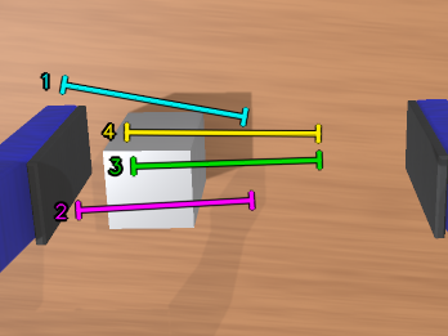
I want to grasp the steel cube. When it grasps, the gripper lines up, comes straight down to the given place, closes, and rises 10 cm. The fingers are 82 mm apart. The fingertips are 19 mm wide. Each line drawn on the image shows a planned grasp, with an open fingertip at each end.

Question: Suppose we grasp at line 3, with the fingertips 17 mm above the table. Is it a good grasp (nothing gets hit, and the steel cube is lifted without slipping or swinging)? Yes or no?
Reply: No
